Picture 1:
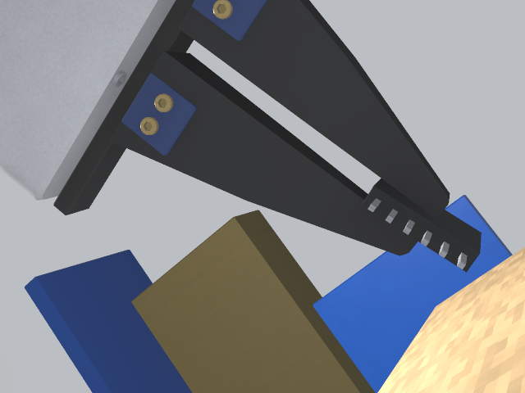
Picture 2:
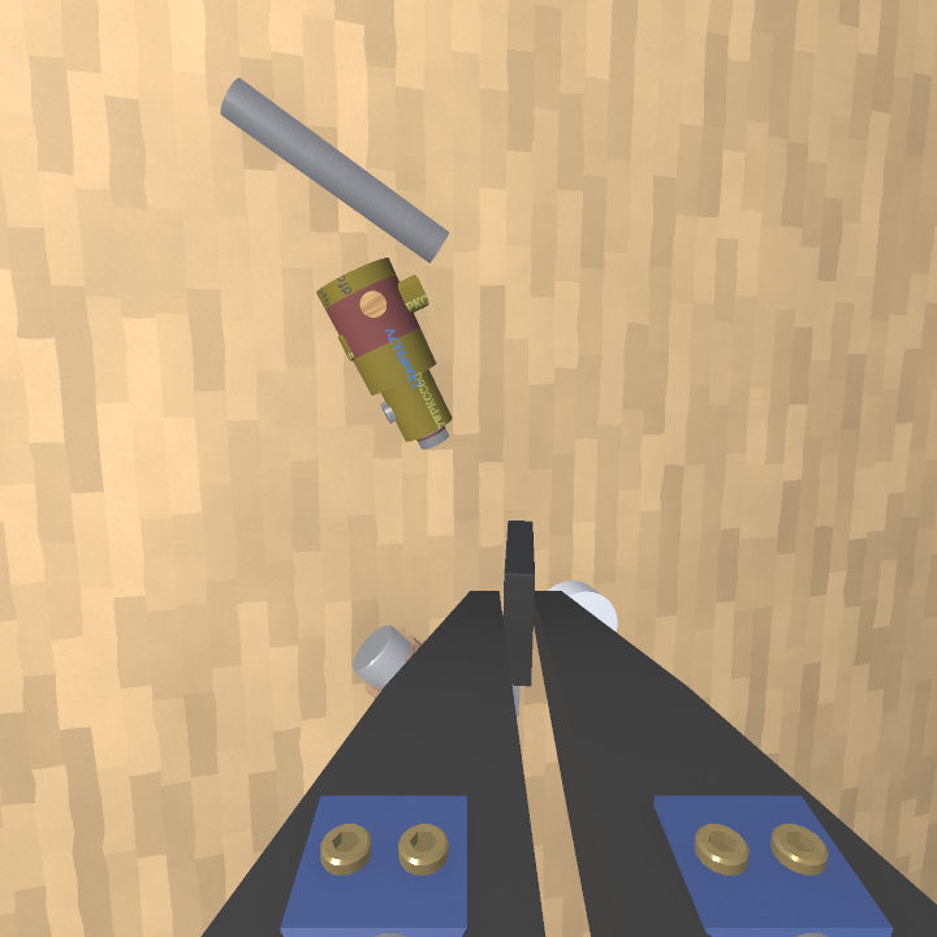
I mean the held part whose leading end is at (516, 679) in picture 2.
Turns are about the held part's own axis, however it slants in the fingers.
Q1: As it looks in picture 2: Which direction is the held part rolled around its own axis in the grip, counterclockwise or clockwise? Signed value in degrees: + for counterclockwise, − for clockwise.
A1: -4.9

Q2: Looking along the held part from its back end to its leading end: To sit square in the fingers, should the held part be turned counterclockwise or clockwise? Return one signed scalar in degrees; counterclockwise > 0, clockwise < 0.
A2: 4.9

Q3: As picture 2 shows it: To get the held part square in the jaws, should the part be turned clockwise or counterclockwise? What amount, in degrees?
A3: 4.9 degrees counterclockwise
